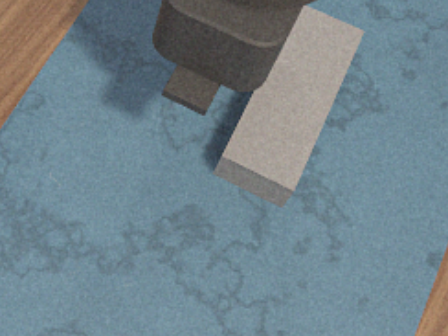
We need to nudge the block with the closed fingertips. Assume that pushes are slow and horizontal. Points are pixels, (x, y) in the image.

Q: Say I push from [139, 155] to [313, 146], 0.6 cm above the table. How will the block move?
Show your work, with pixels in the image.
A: In the image, it goes mostly right.
The center of mass is at [290, 100]. Projected to the push's height, it's at [288, 104].
The push's line passes below the center of mass.
Pushing right, below the center of mass, turns it counterclockwise.
Answer: It slides, and turns counterclockwise by about 45° (seen from above).
